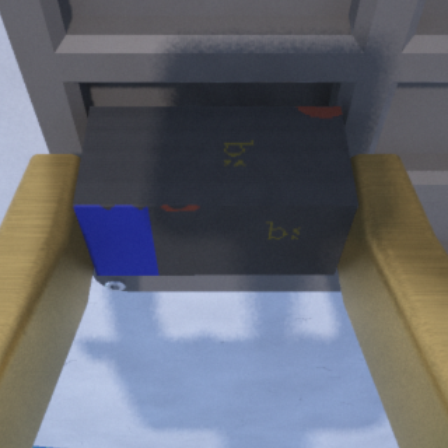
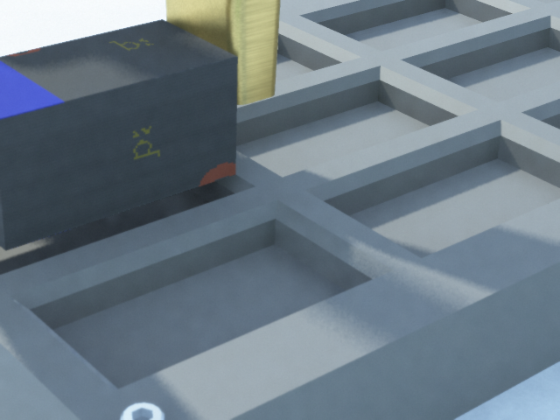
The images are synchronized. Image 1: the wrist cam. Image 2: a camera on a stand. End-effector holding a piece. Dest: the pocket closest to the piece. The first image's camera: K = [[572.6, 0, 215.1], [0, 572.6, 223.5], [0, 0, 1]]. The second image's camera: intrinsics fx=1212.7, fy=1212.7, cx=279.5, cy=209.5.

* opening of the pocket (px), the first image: (210, 138)
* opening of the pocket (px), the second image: (86, 195)
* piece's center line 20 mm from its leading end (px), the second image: (87, 71)
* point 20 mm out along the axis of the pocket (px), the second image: (80, 82)
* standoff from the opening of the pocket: 1.8 mm
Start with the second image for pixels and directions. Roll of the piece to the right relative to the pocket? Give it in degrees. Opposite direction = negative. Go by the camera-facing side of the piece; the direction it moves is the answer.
0
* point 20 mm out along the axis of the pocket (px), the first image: (209, 227)
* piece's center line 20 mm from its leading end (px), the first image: (215, 237)
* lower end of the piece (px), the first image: (215, 148)
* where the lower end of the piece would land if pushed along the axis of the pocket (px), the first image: (215, 140)
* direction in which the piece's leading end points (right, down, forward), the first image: [0.00, -0.82, 0.57]
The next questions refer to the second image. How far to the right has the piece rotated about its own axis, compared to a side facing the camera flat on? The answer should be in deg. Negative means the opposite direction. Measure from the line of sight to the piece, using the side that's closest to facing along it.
30
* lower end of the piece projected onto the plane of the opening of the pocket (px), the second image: (92, 195)
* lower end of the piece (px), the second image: (92, 185)
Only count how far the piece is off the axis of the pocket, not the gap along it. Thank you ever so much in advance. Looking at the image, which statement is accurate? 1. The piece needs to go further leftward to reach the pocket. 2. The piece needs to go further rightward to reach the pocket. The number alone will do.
1
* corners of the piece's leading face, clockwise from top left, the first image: (90, 106), (340, 105), (321, 183), (108, 183)
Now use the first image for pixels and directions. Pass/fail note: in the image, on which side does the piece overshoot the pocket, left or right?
Right
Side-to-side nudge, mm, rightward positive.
-1.0 mm
